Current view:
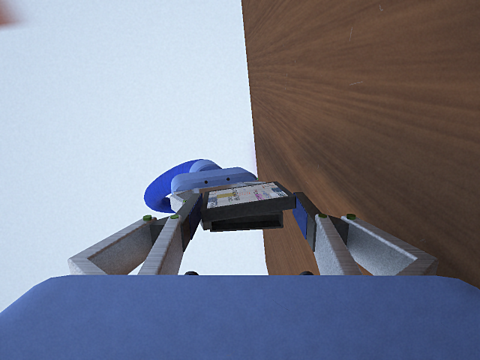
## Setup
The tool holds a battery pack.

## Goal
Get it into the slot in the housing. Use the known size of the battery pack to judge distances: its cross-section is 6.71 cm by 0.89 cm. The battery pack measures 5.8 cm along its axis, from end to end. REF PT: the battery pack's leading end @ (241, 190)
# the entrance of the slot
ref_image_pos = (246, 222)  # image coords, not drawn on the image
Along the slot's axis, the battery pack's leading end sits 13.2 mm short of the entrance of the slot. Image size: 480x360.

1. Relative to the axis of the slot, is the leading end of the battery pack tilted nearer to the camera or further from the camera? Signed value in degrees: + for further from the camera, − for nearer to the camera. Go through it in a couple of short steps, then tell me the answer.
If it were straight, the battery pack would be seen about 17° from end-on
It's seen about 15° from end-on
Its tail end leans 17 - 15 = 2° nearer to the camera, so its leading end points further from the camera
Final answer: 2
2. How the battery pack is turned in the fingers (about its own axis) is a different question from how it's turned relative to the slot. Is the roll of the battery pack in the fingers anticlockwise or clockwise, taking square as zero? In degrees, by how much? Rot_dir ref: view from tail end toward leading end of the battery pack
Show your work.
Across its leading end, its midline runs from (207, 195) to (275, 185)
Square in the fingers, that would run from (206, 192) to (275, 189)
So it's rolled about 7° anticlockwise
Final answer: 7° anticlockwise
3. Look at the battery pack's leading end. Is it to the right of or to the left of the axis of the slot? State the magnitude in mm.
2.9 mm left
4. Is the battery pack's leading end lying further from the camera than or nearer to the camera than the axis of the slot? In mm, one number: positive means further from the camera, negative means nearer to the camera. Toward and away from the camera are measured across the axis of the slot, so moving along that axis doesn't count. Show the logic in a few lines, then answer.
Leading end at (241, 190), slot at (246, 222)
Gap along the axis ≈ 13.2 mm
Pushed straight in, it lands at (241, 186)
Its miss has a component of 35.7 px nearer to the camera
Scale that way ≈ 0.93 px/mm
Offset = 35.7 / 0.93 = 38.4 mm
Final answer: -38.4
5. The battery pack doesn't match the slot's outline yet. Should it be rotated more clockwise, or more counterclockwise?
It should be rotated more clockwise.
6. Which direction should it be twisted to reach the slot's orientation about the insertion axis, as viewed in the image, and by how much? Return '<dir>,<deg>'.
clockwise,4
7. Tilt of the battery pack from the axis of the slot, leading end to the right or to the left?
left
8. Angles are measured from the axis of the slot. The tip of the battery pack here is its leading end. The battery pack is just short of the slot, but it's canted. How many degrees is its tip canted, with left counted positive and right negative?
+5°
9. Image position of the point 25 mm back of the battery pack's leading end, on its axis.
(244, 197)
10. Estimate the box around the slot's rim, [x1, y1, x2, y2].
[210, 214, 281, 230]
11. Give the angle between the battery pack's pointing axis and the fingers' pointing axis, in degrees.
8
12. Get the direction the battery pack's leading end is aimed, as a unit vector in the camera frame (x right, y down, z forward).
[-0.09, -0.19, 0.98]
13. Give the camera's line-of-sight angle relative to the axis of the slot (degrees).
25
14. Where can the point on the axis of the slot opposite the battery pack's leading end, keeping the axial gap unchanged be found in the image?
(246, 228)
